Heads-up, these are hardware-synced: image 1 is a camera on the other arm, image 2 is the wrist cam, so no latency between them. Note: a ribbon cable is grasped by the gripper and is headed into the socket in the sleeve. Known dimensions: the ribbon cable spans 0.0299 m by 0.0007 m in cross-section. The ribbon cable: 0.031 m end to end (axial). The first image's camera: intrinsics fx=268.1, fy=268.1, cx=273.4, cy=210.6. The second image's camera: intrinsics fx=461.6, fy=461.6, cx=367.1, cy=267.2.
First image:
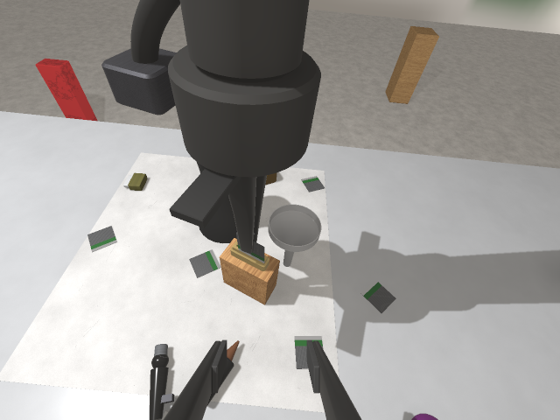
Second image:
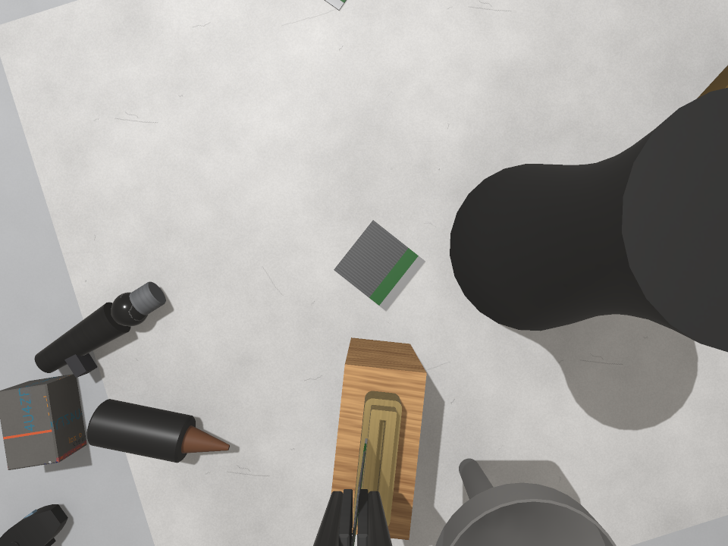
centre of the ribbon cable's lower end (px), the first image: [251, 256]
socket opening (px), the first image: [249, 251]
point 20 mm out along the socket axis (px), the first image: [249, 240]
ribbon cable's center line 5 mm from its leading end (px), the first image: [251, 253]
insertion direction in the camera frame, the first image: [-0.06, 0.64, 0.76]
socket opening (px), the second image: [377, 470]
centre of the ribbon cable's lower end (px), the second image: [360, 487]
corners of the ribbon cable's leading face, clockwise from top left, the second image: [365, 440], [367, 440], [355, 533], [353, 533]
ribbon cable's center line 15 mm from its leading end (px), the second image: [356, 512]
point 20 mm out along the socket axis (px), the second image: [379, 503]
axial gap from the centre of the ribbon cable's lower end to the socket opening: 2.1 mm
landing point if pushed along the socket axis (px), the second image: [360, 483]
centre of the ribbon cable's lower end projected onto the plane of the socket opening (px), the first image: [251, 257]
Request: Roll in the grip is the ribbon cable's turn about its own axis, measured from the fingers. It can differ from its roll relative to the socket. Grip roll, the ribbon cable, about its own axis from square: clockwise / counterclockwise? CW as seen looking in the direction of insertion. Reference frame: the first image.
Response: clockwise
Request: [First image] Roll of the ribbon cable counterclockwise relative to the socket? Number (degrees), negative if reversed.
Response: -1
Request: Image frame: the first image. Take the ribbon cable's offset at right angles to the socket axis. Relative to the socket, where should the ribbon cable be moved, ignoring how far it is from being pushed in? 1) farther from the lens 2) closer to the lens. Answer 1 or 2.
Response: 1
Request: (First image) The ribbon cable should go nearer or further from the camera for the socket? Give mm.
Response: Further, 6.6 mm.
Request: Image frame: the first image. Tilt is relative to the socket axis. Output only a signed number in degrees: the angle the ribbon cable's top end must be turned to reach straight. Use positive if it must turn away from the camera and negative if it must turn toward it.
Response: 3
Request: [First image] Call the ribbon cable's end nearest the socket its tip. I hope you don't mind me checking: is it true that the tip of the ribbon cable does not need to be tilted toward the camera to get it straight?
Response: No
